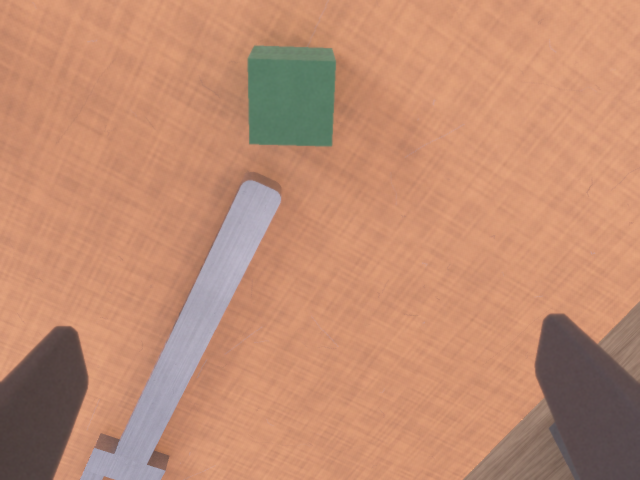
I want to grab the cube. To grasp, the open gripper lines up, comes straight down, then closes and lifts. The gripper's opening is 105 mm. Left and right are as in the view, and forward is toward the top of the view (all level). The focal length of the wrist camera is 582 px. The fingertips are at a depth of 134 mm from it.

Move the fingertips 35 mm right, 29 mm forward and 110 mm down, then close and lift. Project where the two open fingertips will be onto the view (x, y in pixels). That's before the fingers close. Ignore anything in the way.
[261, 110] and [538, 105]

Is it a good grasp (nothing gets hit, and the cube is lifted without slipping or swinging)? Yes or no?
No
